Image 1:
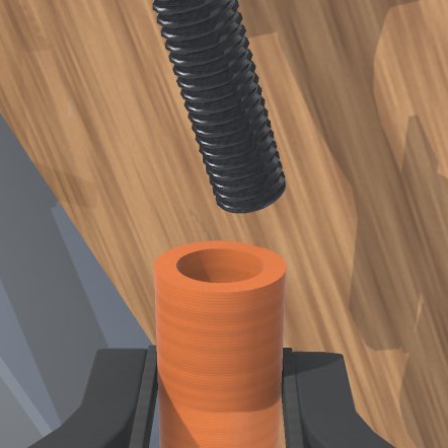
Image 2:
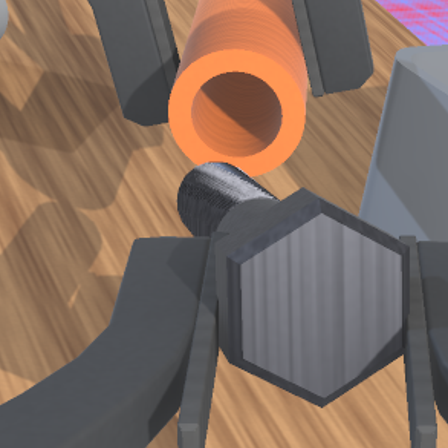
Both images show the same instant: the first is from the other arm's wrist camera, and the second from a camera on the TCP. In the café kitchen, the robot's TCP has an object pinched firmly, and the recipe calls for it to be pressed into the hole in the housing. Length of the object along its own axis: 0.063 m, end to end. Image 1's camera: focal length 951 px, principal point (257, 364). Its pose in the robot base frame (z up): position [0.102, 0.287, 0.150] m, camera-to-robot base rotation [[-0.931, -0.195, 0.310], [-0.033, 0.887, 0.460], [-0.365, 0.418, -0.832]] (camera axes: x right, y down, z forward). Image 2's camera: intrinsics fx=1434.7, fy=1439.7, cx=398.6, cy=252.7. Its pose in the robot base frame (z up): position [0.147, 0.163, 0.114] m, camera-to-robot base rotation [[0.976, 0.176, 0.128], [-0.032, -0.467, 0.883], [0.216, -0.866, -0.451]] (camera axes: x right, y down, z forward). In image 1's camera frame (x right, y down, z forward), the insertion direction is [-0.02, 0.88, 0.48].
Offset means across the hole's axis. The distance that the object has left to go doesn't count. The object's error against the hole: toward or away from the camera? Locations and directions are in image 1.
Away
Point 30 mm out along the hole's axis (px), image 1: (221, 25)
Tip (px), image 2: (215, 199)
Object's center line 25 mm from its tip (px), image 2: (247, 232)
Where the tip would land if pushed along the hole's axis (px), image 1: (250, 243)
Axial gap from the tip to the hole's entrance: 7.2 mm
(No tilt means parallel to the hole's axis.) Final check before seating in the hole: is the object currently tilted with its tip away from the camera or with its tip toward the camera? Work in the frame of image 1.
It is tilted with its tip 13° away from the camera.
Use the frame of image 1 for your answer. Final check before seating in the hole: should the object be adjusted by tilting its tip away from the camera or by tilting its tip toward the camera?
It should be adjusted by tilting its tip 13° toward the camera.
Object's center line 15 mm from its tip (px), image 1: (221, 93)
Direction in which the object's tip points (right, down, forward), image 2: [-0.26, -0.18, 0.95]
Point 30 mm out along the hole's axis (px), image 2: (219, 214)
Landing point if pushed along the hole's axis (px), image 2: (219, 176)
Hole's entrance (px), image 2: (236, 115)
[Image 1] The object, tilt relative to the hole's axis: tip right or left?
Right
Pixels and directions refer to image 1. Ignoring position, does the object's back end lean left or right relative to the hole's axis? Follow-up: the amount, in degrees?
16° left
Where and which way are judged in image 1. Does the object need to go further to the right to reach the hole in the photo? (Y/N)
N
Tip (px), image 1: (251, 193)
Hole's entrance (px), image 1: (220, 265)
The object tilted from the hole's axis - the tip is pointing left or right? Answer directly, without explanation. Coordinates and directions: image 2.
Left
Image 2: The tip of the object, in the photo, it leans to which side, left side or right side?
left
